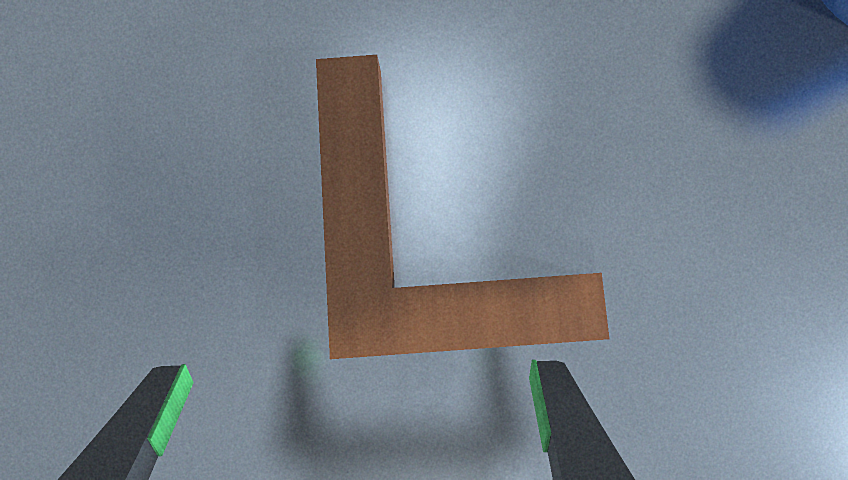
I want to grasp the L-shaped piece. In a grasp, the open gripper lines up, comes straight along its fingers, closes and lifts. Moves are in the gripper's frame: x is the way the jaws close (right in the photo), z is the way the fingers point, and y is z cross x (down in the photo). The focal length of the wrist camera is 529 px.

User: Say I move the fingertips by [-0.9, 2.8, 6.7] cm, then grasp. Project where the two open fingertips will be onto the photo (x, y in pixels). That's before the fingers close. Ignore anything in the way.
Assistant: [249, 282] and [473, 278]

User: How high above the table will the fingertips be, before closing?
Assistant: -0.6 cm

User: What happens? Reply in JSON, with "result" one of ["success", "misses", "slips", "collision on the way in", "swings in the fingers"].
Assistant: {"result": "collision on the way in"}

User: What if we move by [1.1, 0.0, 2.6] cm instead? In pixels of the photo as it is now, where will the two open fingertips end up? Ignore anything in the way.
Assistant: [258, 302] and [554, 297]

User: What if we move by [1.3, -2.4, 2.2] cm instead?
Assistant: [240, 246] and [575, 241]

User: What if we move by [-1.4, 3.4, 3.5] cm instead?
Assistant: [214, 356] and [465, 352]

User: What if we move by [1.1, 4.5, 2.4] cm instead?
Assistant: [285, 399] and [539, 396]
